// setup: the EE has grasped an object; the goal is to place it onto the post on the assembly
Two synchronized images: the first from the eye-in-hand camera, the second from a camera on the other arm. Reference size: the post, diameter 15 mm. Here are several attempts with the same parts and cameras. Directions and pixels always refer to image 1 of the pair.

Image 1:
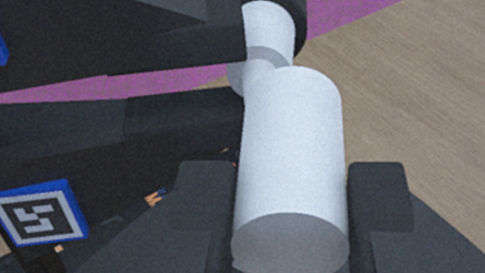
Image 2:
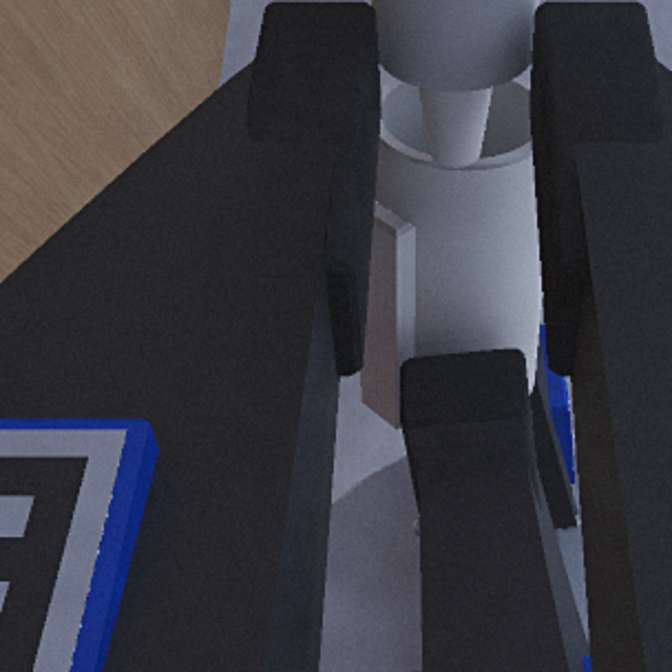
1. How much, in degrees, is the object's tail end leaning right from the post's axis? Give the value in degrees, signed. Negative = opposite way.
-1
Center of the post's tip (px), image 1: (256, 107)

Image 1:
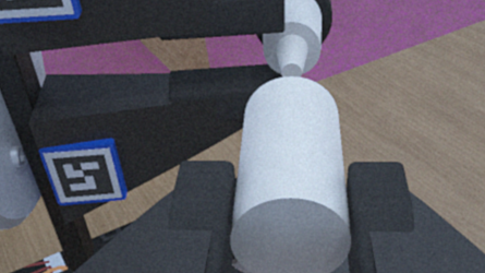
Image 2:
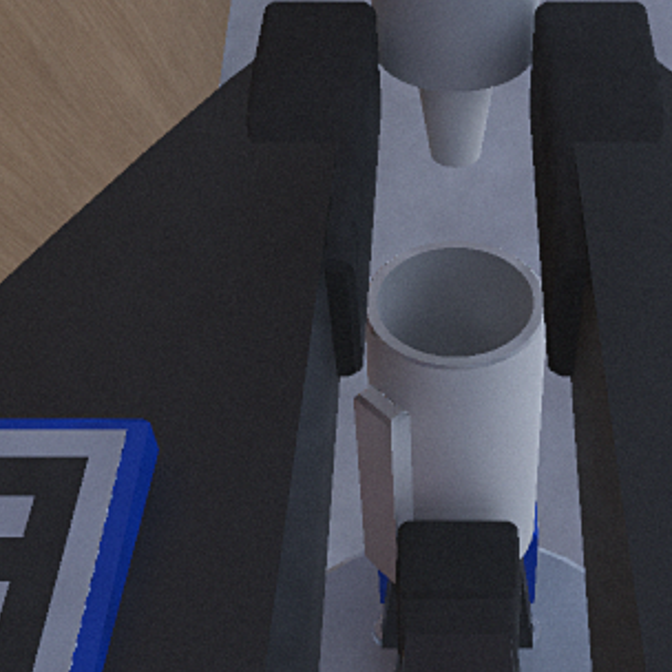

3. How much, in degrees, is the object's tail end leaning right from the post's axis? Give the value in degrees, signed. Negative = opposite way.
0
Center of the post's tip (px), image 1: (291, 72)

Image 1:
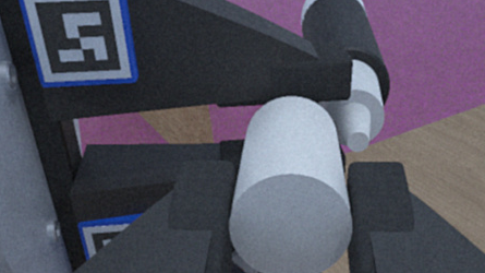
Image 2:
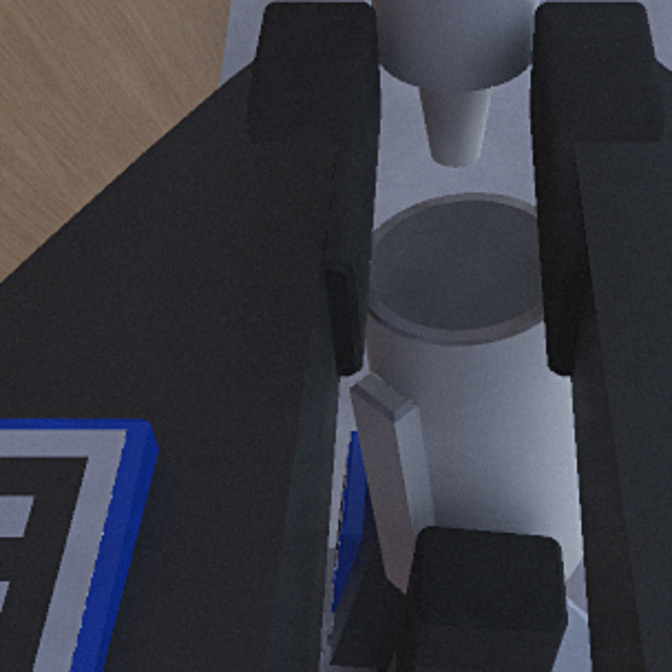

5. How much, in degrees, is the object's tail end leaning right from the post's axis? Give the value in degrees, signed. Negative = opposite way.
1
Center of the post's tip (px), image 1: (358, 142)

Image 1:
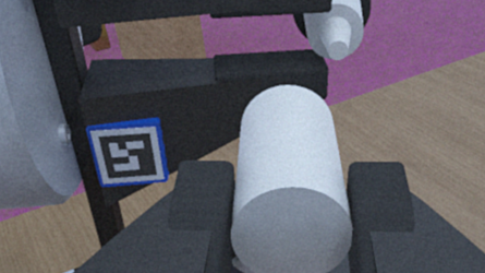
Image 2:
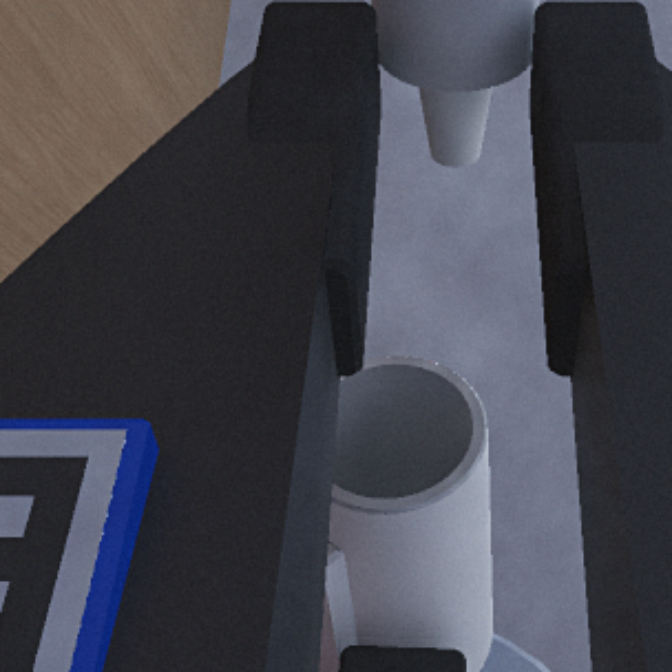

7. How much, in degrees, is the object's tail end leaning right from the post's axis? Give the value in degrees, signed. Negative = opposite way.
2
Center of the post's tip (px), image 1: (338, 50)

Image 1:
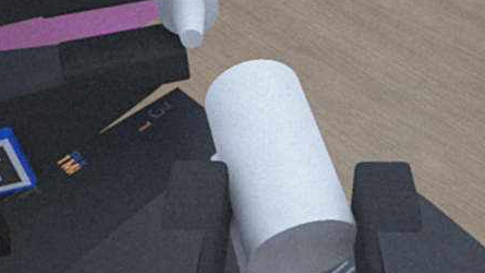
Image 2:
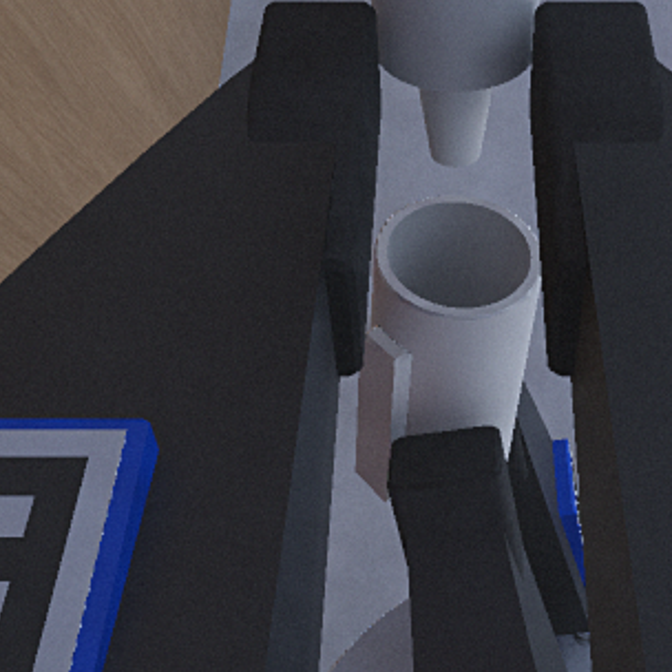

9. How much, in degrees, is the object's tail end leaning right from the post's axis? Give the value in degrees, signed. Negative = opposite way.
5
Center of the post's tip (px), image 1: (191, 38)
